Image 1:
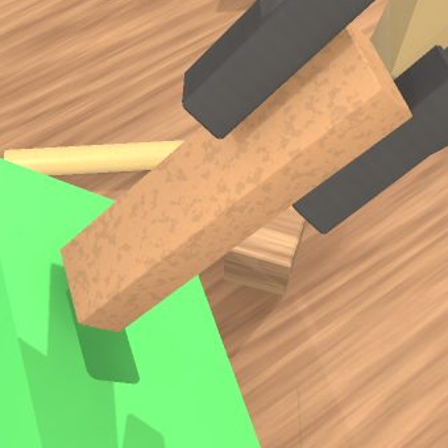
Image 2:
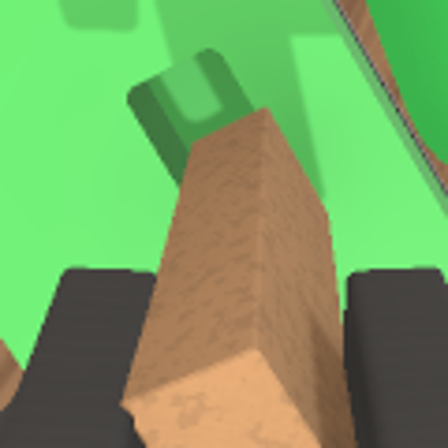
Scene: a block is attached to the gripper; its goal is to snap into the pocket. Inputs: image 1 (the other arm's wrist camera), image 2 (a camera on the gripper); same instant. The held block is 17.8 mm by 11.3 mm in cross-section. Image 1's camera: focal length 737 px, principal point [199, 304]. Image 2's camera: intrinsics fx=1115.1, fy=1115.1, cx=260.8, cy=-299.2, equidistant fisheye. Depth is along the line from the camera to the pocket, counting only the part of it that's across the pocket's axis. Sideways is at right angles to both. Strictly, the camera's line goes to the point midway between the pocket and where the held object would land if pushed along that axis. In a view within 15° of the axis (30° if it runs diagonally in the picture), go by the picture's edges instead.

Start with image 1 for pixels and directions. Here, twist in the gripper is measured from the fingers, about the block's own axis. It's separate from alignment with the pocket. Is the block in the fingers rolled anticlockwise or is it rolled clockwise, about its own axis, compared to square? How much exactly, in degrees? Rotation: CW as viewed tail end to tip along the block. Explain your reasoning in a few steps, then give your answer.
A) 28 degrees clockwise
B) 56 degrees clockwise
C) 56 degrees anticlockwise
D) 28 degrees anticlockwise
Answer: Across its tip, its midline runs from [80, 255] to [99, 329]
Square in the fingers, that would run from [96, 264] to [81, 320]
So it's rolled about 28° anticlockwise
So: D
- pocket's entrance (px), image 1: [103, 335]
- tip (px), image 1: [89, 291]
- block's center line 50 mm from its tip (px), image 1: [277, 140]
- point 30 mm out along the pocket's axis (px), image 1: [208, 256]
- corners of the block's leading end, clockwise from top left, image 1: [58, 249], [100, 261], [119, 333], [77, 324]
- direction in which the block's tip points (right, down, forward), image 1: [-0.71, 0.50, 0.49]
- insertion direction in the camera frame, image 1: [-0.71, 0.51, 0.49]
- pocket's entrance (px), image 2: [207, 134]
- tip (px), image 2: [260, 180]
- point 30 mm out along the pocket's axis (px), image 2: [190, 209]
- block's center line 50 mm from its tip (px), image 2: [252, 349]
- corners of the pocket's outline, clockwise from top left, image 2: [120, 92], [215, 43], [293, 174], [199, 221]
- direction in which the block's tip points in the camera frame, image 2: [0.02, 0.11, 0.99]
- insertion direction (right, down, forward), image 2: [0.01, 0.11, 0.99]
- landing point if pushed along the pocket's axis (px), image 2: [261, 173]
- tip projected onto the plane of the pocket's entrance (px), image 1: [80, 298]
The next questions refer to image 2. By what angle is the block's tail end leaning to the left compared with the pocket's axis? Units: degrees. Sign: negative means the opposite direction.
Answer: 0
